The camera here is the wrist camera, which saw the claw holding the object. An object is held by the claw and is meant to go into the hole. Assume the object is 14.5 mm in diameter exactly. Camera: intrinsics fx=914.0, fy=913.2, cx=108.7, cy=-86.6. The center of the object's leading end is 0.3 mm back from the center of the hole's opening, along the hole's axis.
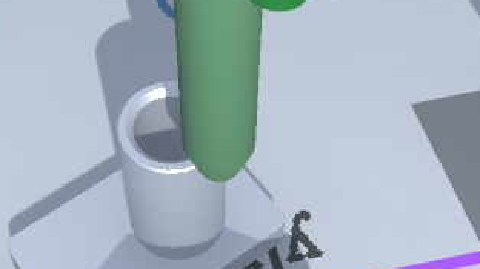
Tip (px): (218, 161)
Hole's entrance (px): (170, 124)
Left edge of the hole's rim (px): (132, 125)
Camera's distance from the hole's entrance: 20.0 cm
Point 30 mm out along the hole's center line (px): (163, 34)
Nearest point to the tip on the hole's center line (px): (170, 123)
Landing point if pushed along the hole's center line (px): (218, 162)

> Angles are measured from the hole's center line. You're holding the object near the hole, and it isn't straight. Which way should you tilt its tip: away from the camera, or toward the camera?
toward

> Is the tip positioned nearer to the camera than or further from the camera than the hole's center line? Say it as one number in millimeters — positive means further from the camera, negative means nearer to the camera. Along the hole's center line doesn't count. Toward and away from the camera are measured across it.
-9

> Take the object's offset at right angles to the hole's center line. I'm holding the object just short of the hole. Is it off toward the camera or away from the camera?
It's off toward the camera.

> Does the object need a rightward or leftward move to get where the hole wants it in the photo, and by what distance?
Leftward, 10 mm

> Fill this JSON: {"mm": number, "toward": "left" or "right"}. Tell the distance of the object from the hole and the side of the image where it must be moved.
{"mm": 10, "toward": "left"}
